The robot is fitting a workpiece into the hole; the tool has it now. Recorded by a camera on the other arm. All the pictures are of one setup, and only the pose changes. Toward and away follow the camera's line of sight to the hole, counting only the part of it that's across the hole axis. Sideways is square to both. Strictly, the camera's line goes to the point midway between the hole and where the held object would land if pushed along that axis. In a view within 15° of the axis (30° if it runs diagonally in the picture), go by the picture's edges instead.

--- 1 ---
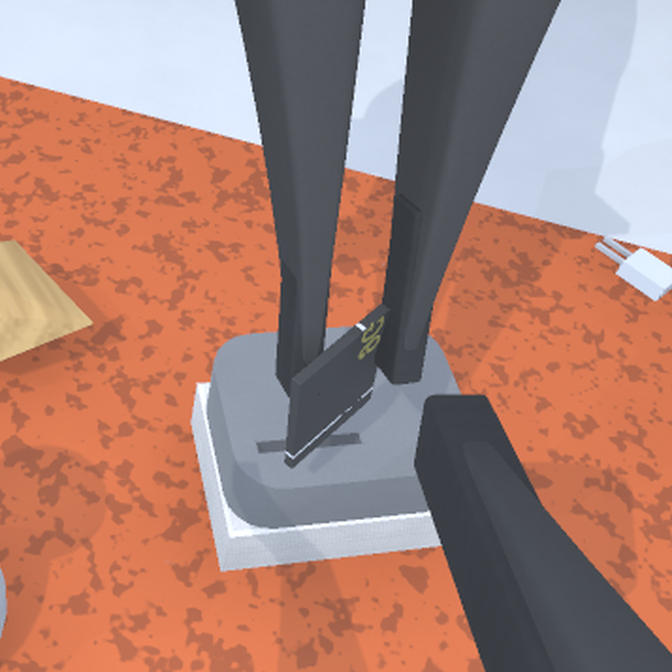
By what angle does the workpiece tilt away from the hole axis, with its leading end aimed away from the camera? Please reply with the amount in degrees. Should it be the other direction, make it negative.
6.2
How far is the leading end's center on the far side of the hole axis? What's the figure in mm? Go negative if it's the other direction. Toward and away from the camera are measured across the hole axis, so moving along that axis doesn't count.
-10.4
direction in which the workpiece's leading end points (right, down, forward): [0.05, 0.55, 0.83]

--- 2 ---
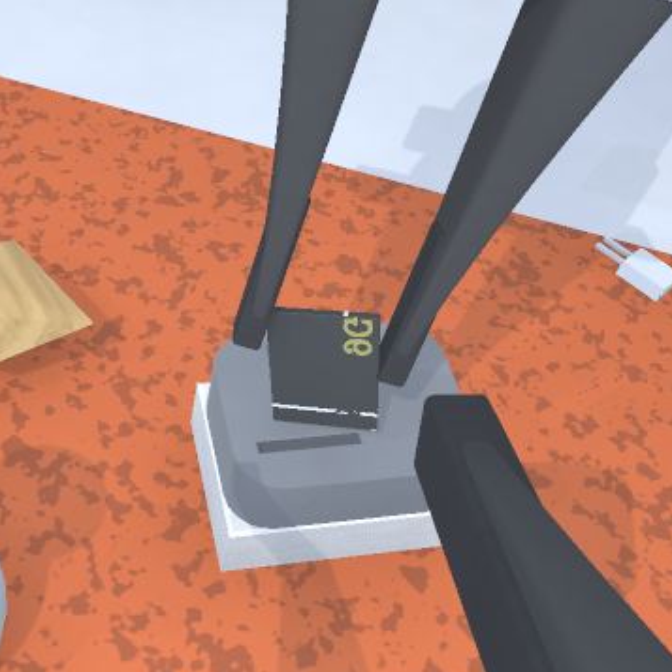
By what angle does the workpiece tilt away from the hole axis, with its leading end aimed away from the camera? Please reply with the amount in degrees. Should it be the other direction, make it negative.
-8.5
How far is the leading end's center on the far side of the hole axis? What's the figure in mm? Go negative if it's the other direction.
3.8
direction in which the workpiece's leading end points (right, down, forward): [0.12, 0.77, 0.63]

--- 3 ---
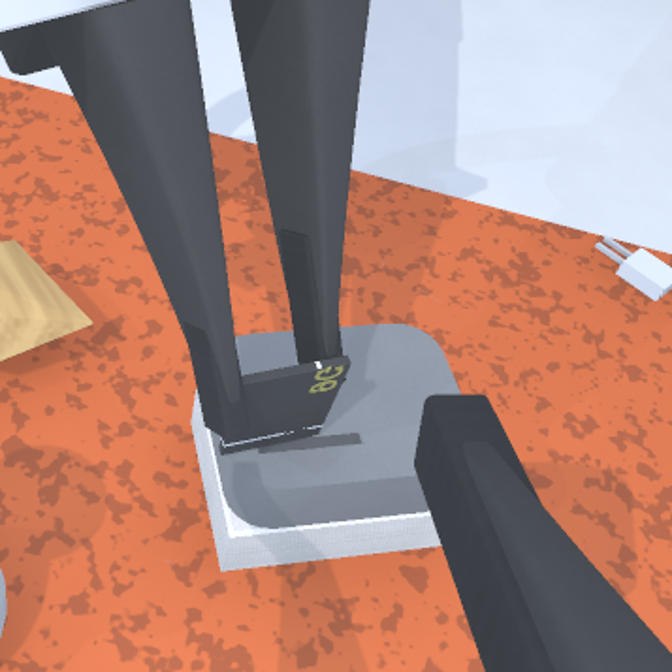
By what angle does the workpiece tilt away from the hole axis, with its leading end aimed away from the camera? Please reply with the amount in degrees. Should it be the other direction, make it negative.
5.0
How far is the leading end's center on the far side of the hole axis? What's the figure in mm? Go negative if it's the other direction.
-3.9
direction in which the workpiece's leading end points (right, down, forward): [-0.09, 0.52, 0.85]

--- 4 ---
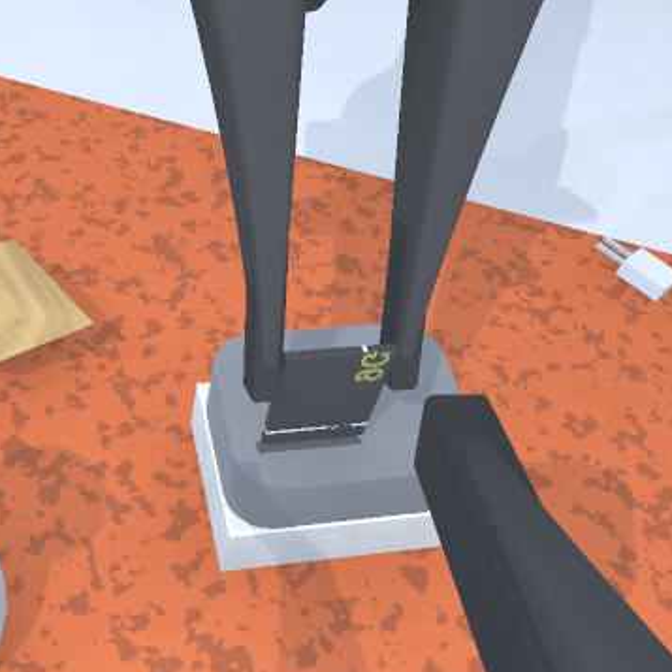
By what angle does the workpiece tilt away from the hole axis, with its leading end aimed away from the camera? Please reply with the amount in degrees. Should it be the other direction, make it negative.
0.0
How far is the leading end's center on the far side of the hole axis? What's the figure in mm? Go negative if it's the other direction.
0.0
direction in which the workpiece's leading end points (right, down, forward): [-0.08, 0.60, 0.79]

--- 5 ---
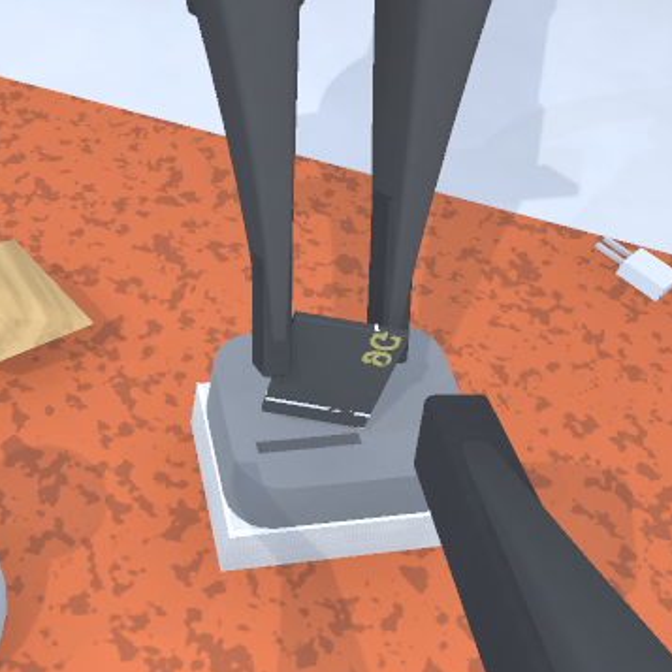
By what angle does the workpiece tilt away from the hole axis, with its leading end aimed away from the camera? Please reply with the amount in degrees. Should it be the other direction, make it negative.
-3.5
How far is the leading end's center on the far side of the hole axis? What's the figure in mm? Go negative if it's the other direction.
2.4
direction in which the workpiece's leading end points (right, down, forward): [-0.14, 0.63, 0.76]

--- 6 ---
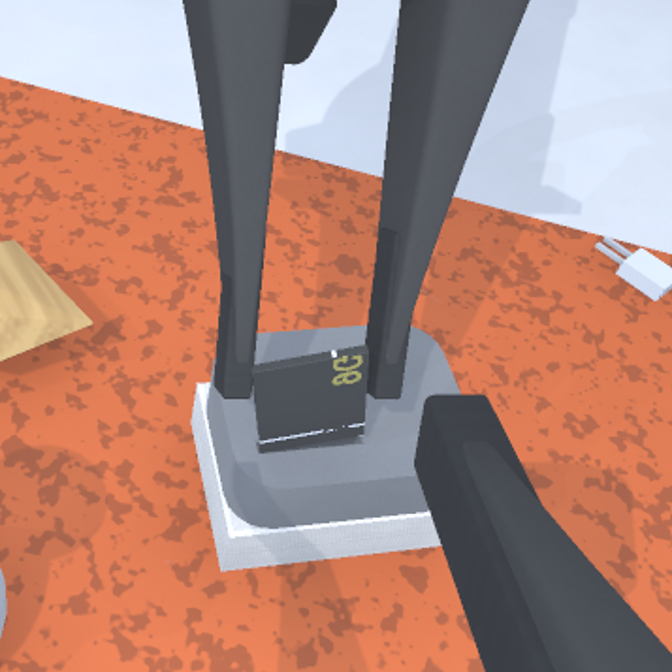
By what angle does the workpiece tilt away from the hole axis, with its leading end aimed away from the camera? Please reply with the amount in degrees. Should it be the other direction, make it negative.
5.4
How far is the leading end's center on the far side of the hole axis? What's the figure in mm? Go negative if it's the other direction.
-1.9
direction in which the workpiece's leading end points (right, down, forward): [0.13, 0.58, 0.80]

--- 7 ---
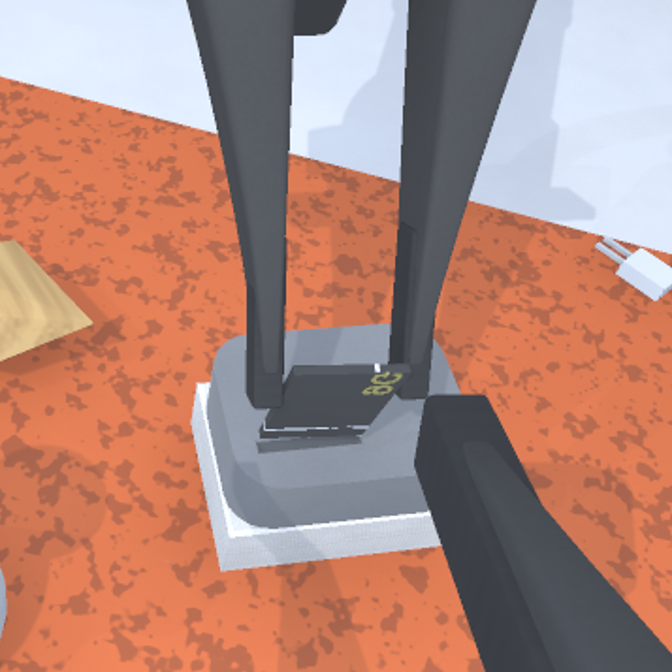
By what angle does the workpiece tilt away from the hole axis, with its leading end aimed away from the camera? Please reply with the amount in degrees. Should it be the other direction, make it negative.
8.2
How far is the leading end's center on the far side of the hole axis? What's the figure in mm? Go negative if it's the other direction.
-2.3
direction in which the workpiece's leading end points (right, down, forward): [-0.14, 0.45, 0.88]
